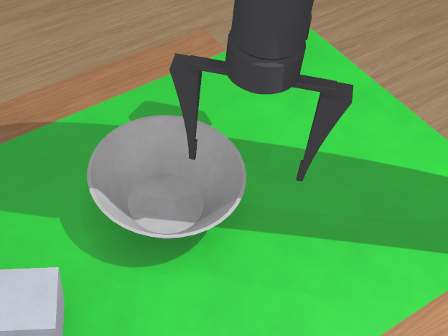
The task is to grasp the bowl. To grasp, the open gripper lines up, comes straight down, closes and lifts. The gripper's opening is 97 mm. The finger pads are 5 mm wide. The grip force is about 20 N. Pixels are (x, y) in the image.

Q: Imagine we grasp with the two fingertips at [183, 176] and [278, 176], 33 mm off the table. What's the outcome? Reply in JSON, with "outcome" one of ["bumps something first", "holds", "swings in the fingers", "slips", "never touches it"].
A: {"outcome": "swings in the fingers"}
